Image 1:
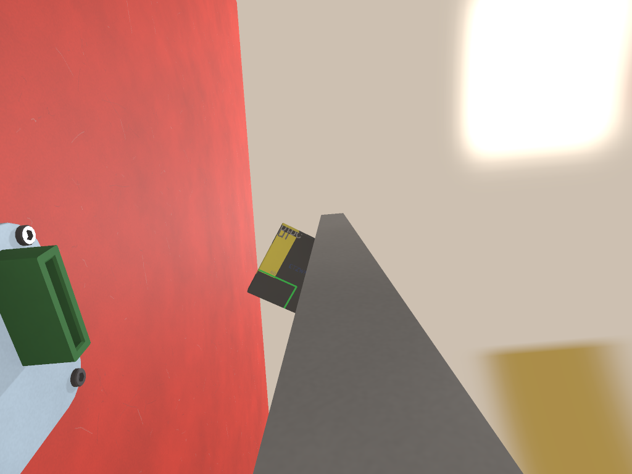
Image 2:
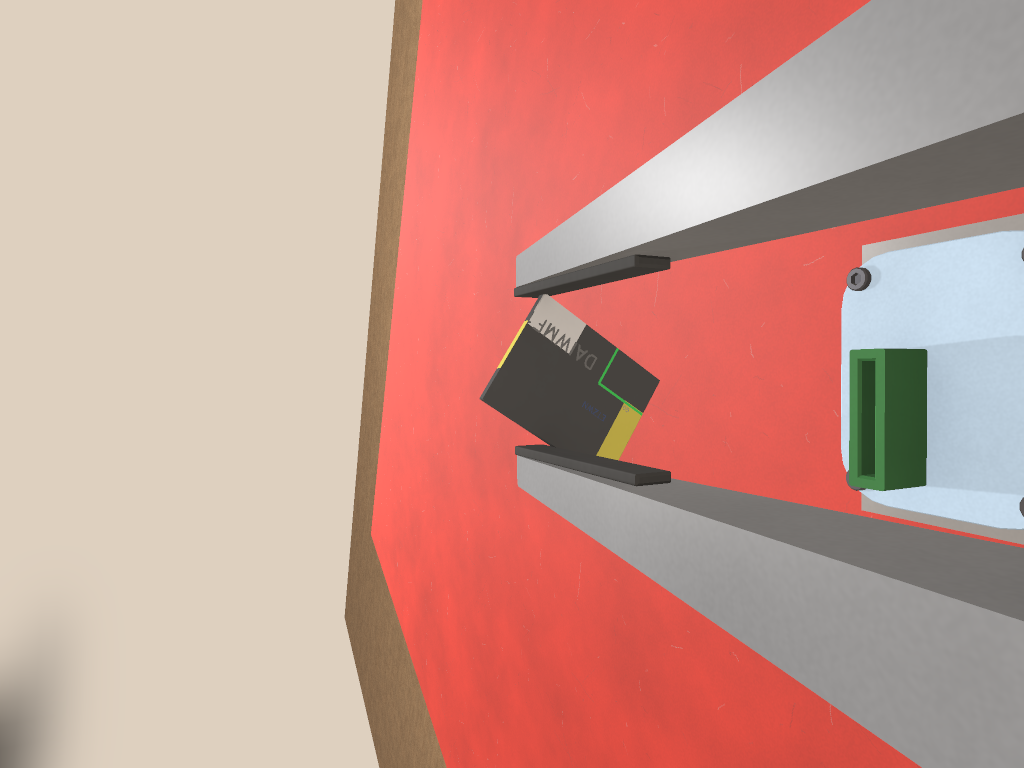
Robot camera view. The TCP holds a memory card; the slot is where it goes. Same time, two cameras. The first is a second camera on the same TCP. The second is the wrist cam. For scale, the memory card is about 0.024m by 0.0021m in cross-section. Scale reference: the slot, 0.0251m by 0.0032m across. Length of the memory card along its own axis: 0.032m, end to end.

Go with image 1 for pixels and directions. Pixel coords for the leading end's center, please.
[264, 258]
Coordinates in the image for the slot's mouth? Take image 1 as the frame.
[66, 304]
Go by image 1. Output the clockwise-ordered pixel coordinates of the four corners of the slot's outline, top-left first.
[46, 263], [54, 257], [83, 341], [77, 348]
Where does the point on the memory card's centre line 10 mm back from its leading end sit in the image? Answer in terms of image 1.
[294, 272]
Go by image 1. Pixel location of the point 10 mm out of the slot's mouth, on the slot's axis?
[104, 301]
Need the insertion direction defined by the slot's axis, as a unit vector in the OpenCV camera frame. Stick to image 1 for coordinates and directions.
[-1.00, 0.09, 0.01]
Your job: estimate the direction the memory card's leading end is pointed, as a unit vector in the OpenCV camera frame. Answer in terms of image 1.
[-0.88, -0.43, -0.20]
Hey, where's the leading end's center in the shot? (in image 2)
[631, 430]
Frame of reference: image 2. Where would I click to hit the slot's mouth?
[866, 418]
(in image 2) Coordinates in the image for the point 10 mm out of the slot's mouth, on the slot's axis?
[834, 420]
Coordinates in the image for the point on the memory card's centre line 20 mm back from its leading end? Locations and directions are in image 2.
[559, 378]
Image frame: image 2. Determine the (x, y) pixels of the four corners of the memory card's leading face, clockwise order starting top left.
[654, 380], [660, 380], [608, 481], [602, 480]
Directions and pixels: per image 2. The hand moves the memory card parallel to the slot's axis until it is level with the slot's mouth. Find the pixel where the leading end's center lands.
[807, 420]
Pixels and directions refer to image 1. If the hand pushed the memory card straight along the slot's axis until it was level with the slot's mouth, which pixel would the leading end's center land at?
[94, 272]
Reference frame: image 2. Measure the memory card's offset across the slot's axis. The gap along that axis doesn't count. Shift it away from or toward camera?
Toward
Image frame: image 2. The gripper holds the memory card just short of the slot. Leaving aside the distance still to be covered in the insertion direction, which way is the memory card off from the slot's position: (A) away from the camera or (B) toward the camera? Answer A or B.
A
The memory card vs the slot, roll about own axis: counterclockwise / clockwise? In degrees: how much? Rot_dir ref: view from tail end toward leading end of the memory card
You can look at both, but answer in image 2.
0°
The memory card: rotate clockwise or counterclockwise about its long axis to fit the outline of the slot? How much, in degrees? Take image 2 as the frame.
0°
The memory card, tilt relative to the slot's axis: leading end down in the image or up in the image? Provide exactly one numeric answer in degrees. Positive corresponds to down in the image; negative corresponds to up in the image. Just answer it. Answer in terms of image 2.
33
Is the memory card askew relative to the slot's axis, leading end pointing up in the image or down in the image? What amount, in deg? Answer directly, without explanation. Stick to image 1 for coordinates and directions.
29° up
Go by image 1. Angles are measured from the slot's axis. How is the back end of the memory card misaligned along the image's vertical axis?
Tilted down
